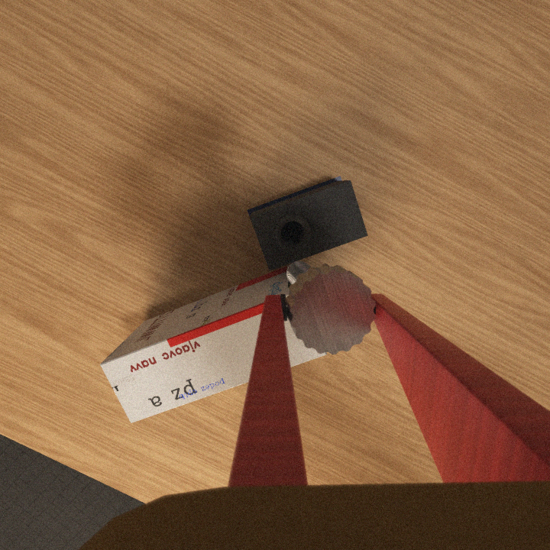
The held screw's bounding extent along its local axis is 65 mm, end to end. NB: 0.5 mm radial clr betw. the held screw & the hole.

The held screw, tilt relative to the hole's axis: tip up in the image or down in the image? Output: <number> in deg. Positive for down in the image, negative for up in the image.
0
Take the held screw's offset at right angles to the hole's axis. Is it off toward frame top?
No
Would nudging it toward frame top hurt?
No
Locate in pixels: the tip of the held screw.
[298, 272]
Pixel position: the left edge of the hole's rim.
[281, 233]
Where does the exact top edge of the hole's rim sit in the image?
[293, 221]
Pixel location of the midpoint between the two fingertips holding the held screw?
[323, 299]
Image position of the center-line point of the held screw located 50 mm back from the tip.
[322, 300]
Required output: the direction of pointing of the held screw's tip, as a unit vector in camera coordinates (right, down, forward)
[-0.11, -0.21, 0.97]
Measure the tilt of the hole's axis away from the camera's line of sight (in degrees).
7°
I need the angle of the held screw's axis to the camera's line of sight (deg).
16°
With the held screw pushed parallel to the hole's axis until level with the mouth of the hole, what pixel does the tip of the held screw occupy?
[294, 261]
